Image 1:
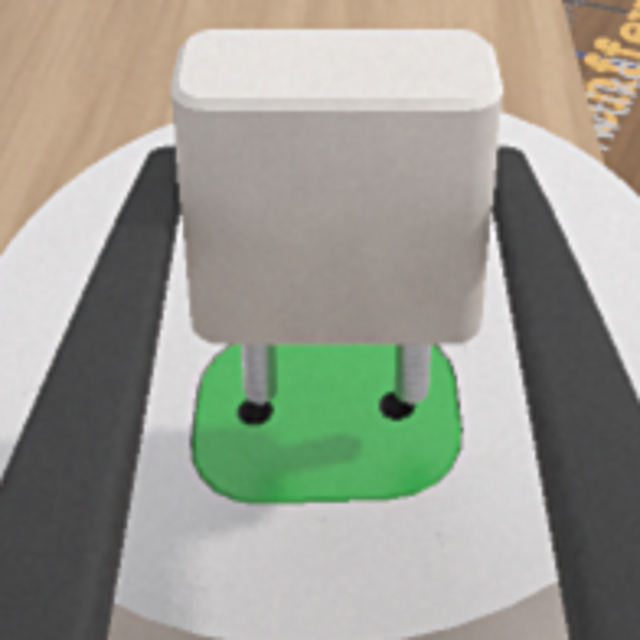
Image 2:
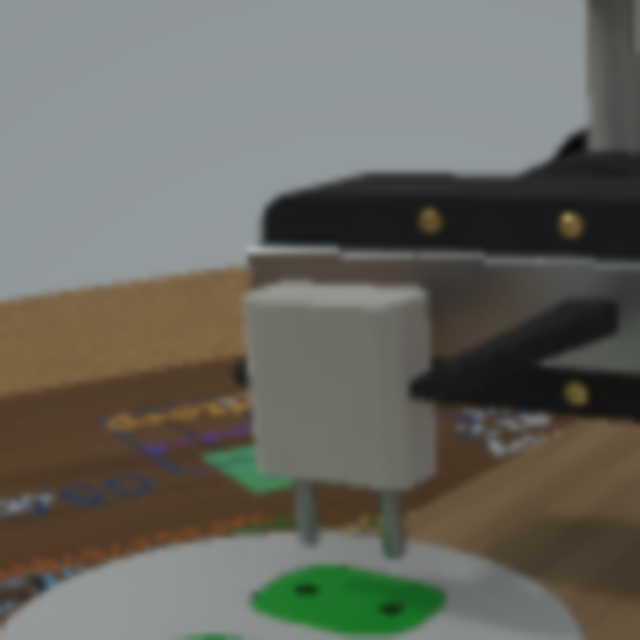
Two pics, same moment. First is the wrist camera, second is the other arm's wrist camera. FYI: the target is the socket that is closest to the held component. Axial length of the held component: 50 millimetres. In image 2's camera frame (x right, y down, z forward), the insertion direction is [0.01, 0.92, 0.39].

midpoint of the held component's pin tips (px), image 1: (336,391)
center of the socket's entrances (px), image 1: (326,408)
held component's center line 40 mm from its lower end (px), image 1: (336,136)
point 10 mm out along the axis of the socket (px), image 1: (321,355)
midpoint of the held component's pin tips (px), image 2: (351,549)
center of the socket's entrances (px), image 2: (348,599)
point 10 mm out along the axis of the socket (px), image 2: (347,550)
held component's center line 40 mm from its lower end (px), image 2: (336,344)
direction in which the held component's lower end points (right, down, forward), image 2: [0.06, 0.93, 0.36]
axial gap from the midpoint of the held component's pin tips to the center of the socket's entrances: 8 mm
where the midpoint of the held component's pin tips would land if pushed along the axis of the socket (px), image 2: (352,589)
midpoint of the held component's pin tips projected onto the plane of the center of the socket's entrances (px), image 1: (339,436)
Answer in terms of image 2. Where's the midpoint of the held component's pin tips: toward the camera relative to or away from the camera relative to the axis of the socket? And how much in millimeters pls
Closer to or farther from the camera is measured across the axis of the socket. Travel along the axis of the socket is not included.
away, 5 mm
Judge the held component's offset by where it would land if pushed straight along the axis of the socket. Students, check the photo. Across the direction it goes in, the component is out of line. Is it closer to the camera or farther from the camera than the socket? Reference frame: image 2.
Farther
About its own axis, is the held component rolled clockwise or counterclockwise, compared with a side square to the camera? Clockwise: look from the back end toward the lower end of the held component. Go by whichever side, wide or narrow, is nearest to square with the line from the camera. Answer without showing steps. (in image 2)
clockwise
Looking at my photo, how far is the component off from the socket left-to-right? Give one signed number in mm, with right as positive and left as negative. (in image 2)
+1 mm
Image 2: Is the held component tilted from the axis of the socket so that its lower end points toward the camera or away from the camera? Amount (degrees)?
toward, 2°
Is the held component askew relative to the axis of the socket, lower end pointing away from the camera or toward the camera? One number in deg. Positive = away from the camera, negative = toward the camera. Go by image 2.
-2
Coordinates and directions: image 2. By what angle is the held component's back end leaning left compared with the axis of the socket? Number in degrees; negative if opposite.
3
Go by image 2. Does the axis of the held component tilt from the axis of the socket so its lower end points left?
no
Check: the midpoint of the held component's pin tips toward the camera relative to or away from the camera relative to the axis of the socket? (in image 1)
toward
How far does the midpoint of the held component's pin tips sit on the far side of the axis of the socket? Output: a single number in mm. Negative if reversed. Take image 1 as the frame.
-5
